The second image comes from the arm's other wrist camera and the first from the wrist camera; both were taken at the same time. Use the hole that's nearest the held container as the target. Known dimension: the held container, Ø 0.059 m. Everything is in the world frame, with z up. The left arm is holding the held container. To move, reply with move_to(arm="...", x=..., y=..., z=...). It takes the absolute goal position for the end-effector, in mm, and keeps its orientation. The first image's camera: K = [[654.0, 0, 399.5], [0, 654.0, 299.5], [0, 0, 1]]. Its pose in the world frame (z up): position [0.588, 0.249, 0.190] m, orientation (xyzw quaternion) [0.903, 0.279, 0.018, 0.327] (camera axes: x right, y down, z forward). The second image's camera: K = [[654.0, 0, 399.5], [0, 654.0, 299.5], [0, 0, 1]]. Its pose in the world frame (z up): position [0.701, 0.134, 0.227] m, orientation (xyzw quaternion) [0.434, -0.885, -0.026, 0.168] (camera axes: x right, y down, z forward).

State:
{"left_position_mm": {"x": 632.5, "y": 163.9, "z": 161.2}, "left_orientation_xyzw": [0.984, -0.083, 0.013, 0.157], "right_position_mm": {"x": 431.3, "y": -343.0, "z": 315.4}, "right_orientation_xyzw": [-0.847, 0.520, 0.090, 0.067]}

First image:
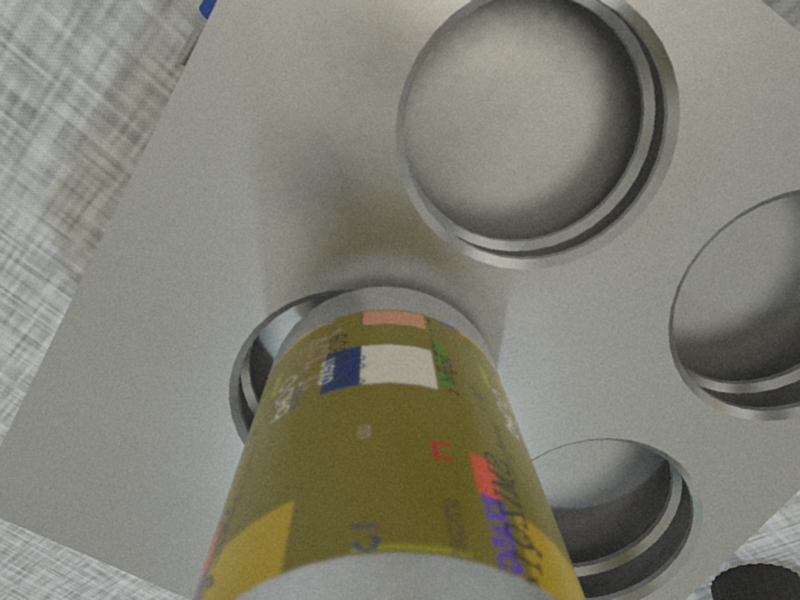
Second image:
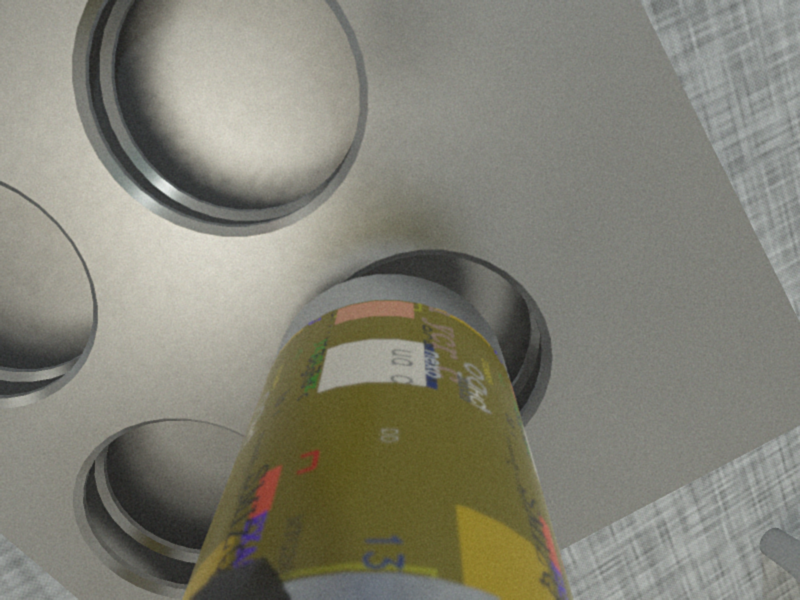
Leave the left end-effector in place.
move_to(arm="left", x=632.5, y=163.9, z=161.2)
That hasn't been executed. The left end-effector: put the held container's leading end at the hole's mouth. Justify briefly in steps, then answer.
Now at {"x": 632.5, "y": 163.9, "z": 161.2}
Move by {"x": -4.7, "y": -9.5, "z": 0.4}
x: 632.5 - 4.7 = 627.8
y: 163.9 - 9.5 = 154.4
z: 161.2 + 0.4 = 161.6
Final answer: move_to(arm="left", x=627.8, y=154.4, z=161.6)
